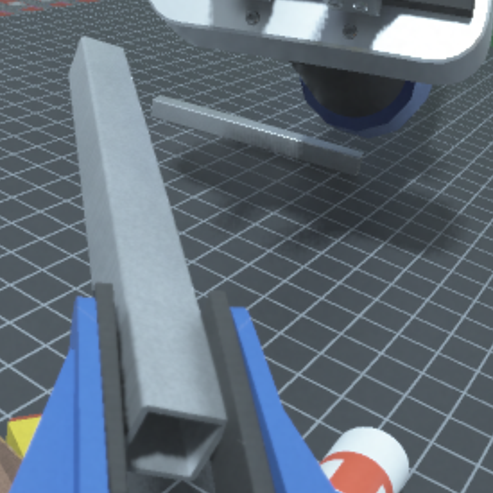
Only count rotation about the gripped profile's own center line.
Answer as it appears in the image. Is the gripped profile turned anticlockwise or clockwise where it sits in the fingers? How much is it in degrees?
13° clockwise
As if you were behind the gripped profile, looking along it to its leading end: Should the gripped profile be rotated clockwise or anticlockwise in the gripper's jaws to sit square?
Anticlockwise
